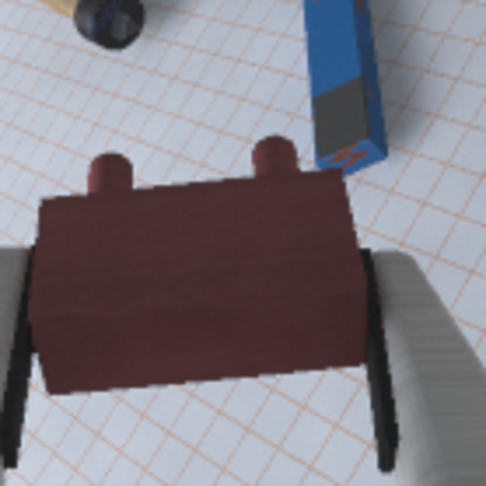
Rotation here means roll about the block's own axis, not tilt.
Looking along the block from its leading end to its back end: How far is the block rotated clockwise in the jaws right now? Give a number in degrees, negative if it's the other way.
+6
